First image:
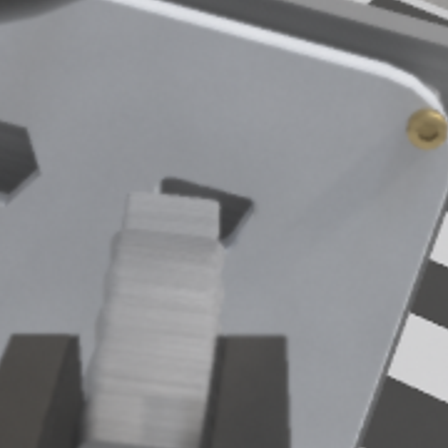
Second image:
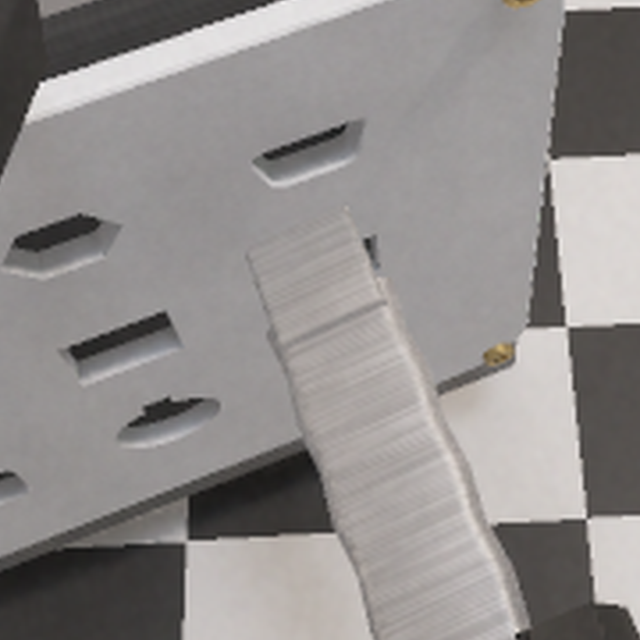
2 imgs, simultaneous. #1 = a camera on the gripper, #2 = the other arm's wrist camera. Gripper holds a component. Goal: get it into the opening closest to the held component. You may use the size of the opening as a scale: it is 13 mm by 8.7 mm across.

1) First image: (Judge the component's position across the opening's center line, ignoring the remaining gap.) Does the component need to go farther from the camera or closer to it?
Farther from the camera, by 4.8 mm.

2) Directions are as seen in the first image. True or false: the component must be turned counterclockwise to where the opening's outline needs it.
False

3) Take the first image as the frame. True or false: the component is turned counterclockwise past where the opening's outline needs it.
True

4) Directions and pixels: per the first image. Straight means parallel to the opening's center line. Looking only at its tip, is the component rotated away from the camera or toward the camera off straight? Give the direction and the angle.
Away from the camera, 3°

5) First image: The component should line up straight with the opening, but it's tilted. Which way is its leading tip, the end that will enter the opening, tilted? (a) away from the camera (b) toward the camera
a

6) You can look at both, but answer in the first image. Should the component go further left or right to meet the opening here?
right
